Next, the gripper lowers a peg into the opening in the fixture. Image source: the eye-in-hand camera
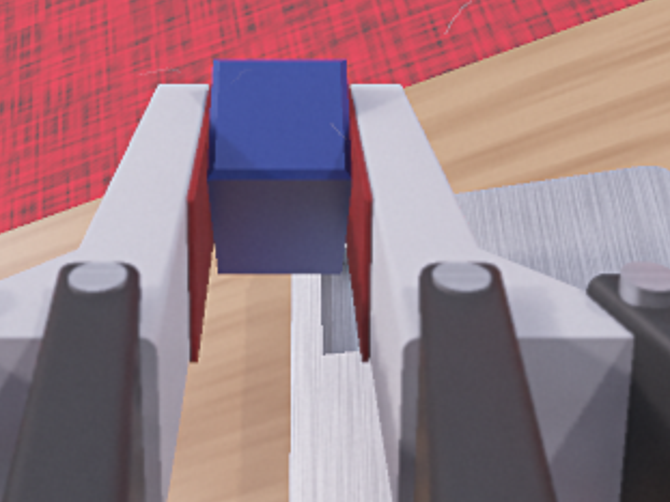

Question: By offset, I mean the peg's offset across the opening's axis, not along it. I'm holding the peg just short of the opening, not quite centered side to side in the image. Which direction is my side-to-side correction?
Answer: Rightward.
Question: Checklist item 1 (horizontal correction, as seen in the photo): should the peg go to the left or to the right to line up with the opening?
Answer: Right
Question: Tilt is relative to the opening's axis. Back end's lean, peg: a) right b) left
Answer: a
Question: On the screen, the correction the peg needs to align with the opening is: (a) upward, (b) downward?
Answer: (a) upward
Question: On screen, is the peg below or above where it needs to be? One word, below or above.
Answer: below
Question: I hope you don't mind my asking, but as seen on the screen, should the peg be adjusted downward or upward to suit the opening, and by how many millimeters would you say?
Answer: Upward, 2.2 mm
